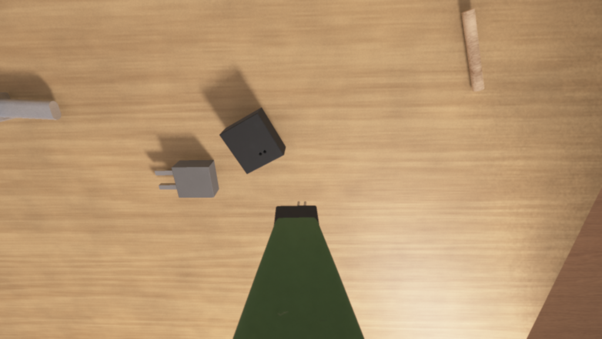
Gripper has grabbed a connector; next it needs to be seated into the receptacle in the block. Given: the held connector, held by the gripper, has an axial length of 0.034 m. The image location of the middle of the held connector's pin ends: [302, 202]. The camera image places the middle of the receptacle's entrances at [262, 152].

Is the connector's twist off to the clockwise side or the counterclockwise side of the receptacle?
clockwise
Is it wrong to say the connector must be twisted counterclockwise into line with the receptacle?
No
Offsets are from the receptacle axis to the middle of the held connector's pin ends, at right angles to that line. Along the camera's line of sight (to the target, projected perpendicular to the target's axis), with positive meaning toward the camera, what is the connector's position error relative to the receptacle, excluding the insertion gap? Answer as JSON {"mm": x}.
{"mm": -4.3}
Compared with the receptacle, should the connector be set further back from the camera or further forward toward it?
Further forward
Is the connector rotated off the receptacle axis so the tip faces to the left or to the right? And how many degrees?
Unclear from this view: probably between 27 deg left and 27 deg right. I'd look again from closer, or from another side.
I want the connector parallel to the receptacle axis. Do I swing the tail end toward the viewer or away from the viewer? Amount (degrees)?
Unclear from this view: somewhere between 22 deg toward and 38 deg away. I'd look again from closer, or from another side.
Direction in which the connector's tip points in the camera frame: [0.05, -0.38, 0.92]
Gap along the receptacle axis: 4.41 cm
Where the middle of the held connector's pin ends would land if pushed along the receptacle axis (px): [303, 168]
